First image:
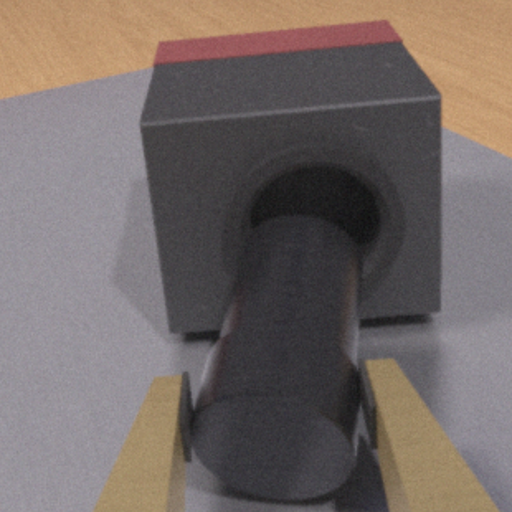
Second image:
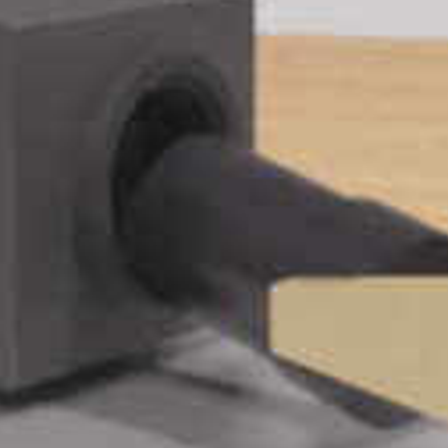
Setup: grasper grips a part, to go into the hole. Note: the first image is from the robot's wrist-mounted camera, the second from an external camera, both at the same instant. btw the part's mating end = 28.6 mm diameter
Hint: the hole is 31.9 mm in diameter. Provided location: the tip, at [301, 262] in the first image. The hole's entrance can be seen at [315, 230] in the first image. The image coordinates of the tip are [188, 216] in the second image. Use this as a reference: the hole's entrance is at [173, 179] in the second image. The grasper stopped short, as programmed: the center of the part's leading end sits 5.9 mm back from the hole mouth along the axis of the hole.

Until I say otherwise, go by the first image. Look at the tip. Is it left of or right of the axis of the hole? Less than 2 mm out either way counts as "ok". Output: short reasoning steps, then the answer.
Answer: Tip at [301, 262], hole at [315, 230]
Gap along the axis ≈ 5.9 mm
Pushed straight in, it lands at [299, 250]
Its miss has a component of 19.3 px left
Scale that way ≈ 4.2 px/mm
Offset = 19.3 / 4.2 = 4.6 mm
Final answer: Left
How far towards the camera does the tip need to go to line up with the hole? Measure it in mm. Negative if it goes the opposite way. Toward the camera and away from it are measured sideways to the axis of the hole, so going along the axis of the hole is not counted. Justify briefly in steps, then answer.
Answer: The first image: tip at [301, 262], hole at [315, 230]
The second image: tip at [188, 216], hole at [173, 179]
Let g be the gap along the axis, d the offset away from the first image's camera, and s the offset to the right in the first image
s ≈ -4.6 mm
In the first image it looks 6.6 mm out along the axis: 0.47 g + 0.88 d + 0.02 s = 6.6
In the second image it looks 3.1 mm out along the axis: 0.82 g + 0.19 d + 0.54 s = 3.1
Solving: g = 5.8 mm, d = 4.5 mm
Final answer: +4.5
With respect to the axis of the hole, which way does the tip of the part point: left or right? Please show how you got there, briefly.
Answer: Tip at [301, 262]
50 mm back along its center line: [271, 441]
If it were straight, that would be at [325, 400]
The difference has a component of 62.0 px left
At about 5.46 px/mm, that's 62.0 / 5.46 = 11.4 mm
Its rear end leans asin(11.4 / 50) = 13° that way, so its tip points right
Final answer: Right
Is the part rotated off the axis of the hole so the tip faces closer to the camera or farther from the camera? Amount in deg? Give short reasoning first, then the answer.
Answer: Tip at [301, 262]
50 mm back along its center line: [271, 441]
If it were straight, that would be at [325, 400]
The difference has a component of 39.8 px farther from the camera
At about 4.4 px/mm, that's 39.8 / 4.4 = 9.0 mm
Its rear end leans asin(9.0 / 50) = 10° that way, so its tip points closer to the camera
Final answer: 10 deg closer
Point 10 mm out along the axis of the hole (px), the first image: [319, 251]
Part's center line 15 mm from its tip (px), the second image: [250, 247]
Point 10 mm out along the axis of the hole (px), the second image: [222, 185]
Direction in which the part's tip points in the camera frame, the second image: [-0.64, -0.22, 0.74]
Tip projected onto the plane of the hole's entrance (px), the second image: [159, 212]
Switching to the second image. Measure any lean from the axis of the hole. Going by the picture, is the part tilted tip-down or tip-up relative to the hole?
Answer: tip-up
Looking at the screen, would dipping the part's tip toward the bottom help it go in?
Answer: Yes
